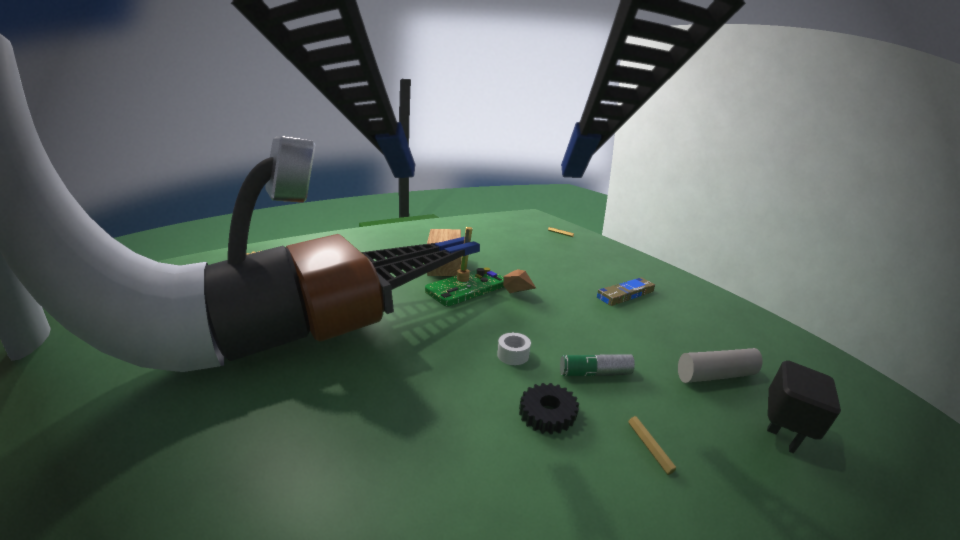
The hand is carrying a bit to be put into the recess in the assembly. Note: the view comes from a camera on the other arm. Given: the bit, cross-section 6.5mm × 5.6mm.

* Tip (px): [463, 269]
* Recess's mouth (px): [463, 271]
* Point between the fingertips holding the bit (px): [471, 243]
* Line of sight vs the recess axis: 66°
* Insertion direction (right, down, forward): [-0.05, 0.92, 0.39]
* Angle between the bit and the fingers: 95°
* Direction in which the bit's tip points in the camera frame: [-0.16, 0.89, 0.43]
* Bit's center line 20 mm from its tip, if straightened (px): [463, 249]
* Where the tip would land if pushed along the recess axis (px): [463, 271]
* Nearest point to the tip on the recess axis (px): [463, 268]
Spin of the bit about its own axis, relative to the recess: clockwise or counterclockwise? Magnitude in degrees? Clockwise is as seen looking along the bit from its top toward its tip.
Unclear from this view: somewhere between 34° clockwise and 34° counterclockwise. I'd look again from closer, or from another side.
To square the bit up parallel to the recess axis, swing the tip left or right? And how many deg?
Right, 6°
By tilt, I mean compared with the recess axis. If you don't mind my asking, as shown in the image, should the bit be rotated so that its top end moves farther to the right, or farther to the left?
Its top end should move 6° farther to the left.
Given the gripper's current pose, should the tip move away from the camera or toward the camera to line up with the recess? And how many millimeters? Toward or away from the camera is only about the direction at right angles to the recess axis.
Unclear from this view: somewhere between 2.0 mm toward and 8.0 mm away. I'd look again from closer, or from another side.
